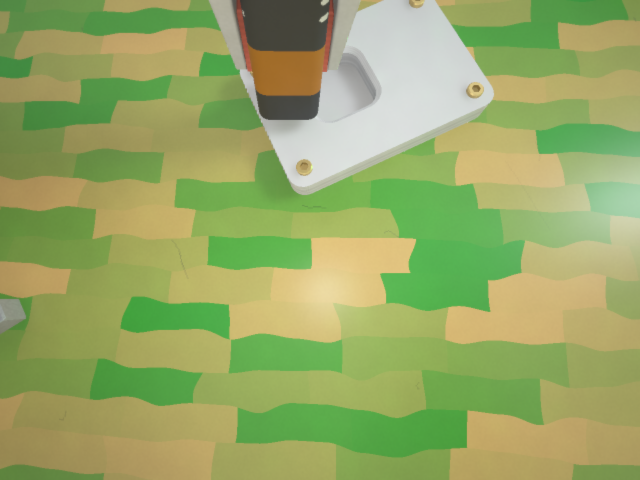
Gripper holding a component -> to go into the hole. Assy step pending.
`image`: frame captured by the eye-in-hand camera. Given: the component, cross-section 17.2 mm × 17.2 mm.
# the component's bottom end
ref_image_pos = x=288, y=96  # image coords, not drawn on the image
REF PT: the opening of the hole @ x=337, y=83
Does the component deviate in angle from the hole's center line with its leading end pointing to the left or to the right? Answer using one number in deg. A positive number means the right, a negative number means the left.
-7
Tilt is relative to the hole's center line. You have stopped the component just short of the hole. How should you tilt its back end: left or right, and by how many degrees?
Left, 7°
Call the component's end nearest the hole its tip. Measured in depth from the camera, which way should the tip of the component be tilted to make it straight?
Away from the camera
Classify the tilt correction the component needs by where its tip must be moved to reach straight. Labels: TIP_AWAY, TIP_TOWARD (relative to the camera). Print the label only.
TIP_AWAY
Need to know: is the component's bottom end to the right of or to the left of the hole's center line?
left
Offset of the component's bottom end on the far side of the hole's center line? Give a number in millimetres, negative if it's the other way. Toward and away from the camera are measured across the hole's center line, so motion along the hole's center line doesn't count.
-5.6
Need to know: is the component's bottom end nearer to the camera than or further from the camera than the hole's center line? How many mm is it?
nearer, 5.6 mm
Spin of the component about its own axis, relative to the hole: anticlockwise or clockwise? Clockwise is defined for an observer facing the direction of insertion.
clockwise
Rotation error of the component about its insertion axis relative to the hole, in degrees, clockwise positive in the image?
+22
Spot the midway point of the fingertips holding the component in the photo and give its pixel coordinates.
x=287, y=58
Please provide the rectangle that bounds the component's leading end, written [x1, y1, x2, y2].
[262, 75, 315, 119]
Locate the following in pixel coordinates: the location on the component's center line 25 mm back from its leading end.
x=285, y=19
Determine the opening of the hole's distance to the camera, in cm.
10.9 cm
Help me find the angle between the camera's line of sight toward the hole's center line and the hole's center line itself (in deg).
36 deg
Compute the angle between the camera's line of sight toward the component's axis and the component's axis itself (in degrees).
39 deg
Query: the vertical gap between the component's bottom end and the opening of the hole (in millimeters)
3.7 mm
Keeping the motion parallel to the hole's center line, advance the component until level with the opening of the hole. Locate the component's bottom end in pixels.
x=289, y=104
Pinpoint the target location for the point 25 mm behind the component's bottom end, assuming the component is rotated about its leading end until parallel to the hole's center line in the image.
x=273, y=27
